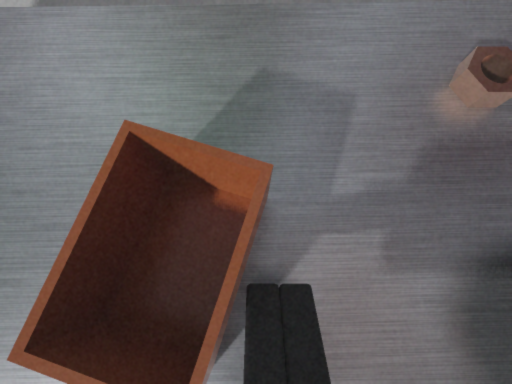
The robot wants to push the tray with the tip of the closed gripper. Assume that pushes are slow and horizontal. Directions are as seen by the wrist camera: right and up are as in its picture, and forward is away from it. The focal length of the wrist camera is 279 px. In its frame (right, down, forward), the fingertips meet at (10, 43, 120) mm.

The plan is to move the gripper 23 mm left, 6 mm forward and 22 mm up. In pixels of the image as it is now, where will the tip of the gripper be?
(226, 237)

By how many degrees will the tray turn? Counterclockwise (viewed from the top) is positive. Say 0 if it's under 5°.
18
